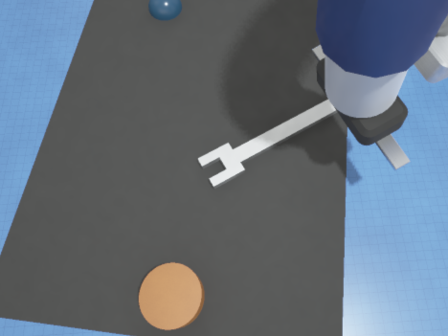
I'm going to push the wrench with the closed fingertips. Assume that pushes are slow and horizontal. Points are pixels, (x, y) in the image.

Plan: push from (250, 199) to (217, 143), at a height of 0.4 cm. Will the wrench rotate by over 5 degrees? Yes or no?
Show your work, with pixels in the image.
In the image, it goes mostly up.
The center of mass is at (276, 136).
The push's line passes left of the center of mass.
Pushing up, left of the center of mass, turns it clockwise.
Answer: Yes
